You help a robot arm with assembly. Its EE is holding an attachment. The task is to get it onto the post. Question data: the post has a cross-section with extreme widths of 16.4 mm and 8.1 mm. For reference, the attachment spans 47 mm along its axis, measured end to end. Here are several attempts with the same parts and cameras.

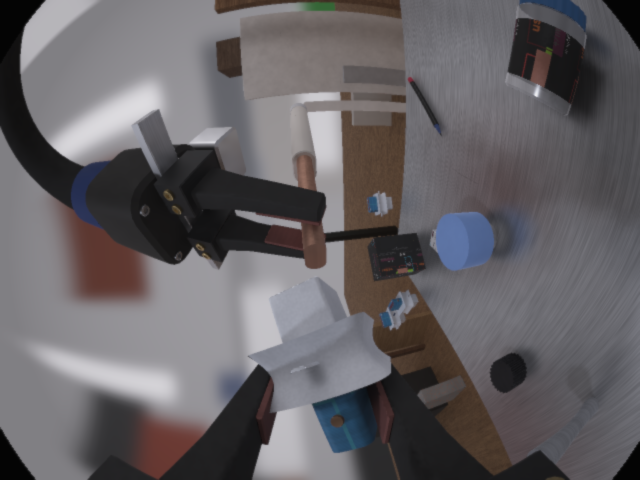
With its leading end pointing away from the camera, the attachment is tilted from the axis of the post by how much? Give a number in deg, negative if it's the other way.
-7.7
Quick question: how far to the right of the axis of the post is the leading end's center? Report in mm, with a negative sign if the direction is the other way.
-4.6
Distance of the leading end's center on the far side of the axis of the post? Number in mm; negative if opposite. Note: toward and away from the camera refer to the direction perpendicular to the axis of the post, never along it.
-0.2
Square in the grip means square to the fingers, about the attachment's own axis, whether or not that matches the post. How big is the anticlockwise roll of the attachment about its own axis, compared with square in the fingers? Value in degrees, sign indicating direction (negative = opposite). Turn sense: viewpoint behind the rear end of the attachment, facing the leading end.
16.9
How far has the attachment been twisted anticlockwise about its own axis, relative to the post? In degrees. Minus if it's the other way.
19.0
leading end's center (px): (306, 294)
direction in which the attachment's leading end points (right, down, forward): [-0.36, -0.82, 0.44]

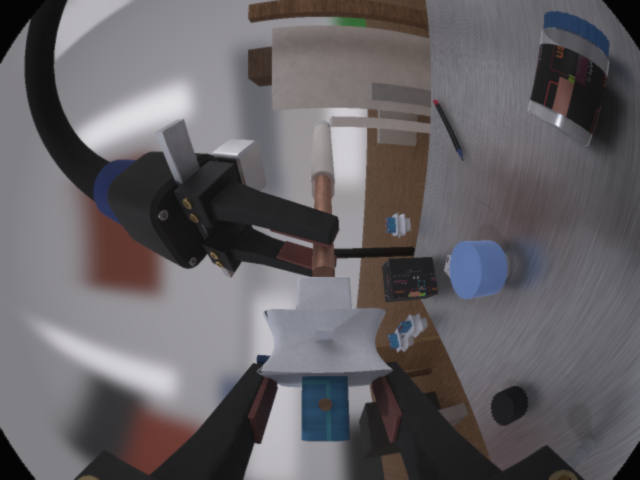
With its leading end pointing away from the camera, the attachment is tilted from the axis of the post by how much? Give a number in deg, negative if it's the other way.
0.0
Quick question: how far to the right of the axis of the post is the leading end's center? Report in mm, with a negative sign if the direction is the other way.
0.0
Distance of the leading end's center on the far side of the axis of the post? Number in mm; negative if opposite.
0.0
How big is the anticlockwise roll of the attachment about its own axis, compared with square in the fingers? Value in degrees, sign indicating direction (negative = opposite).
0.0
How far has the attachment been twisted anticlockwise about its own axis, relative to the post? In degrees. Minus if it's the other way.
0.0
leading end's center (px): (323, 294)
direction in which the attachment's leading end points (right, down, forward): [-0.01, -0.77, 0.64]

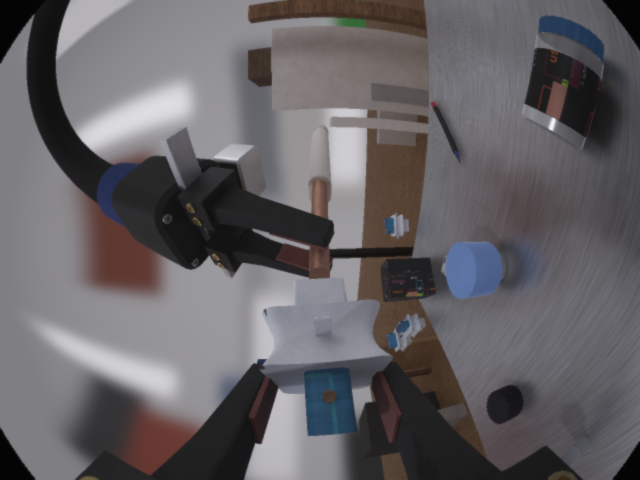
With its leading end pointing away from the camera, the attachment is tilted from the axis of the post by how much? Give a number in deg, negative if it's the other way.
6.1
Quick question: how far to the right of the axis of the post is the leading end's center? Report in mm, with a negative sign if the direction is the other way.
0.0
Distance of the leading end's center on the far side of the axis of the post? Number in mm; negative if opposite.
-1.7
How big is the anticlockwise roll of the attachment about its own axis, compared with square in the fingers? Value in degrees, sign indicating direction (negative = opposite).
0.5
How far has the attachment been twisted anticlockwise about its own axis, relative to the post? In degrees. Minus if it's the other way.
0.3
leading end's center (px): (319, 298)
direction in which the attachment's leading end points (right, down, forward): [-0.08, -0.69, 0.72]
